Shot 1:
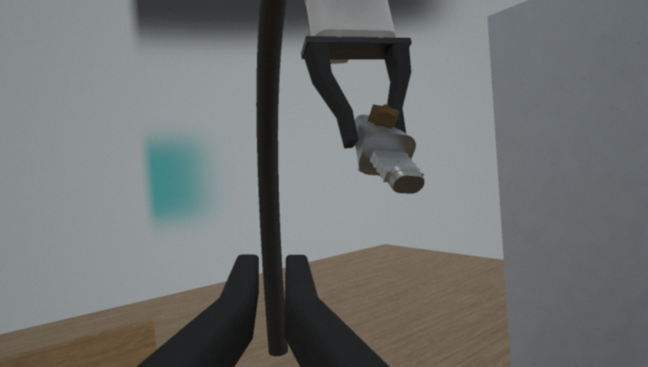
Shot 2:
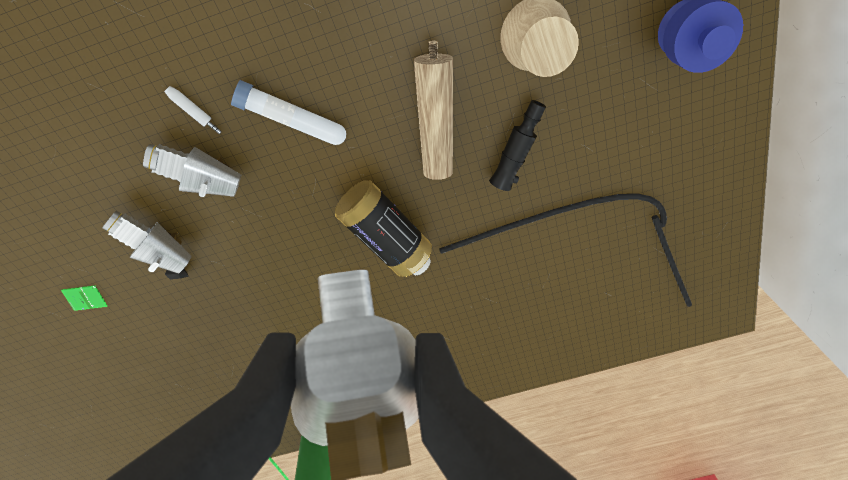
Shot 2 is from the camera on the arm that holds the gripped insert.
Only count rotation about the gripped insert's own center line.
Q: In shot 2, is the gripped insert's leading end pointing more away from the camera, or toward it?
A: away

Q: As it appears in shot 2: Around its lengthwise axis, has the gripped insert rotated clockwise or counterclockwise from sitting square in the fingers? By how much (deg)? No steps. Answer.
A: 9 deg counterclockwise
